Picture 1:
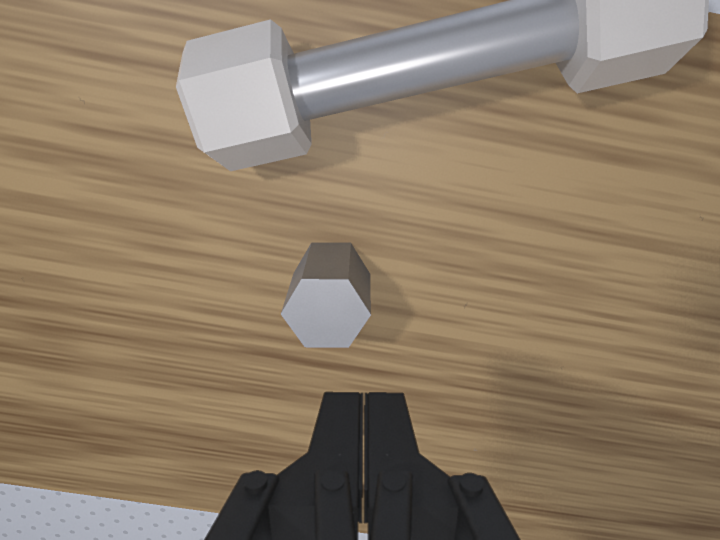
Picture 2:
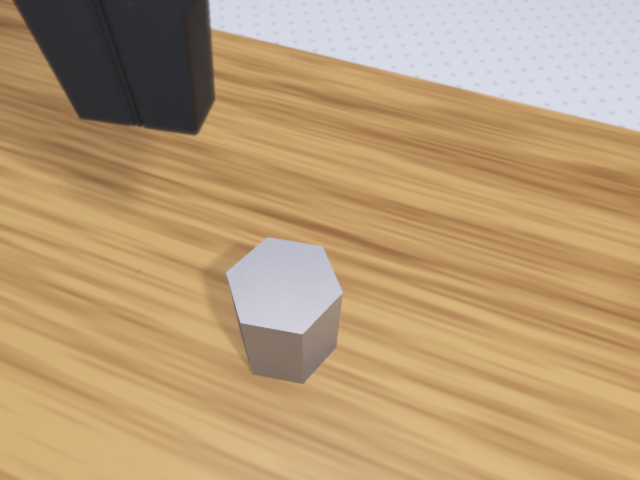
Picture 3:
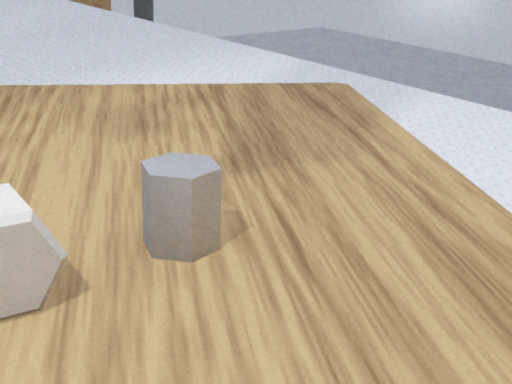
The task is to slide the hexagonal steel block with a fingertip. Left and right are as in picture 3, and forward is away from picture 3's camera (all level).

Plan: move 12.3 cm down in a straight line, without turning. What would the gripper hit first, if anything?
The hexagonal steel block
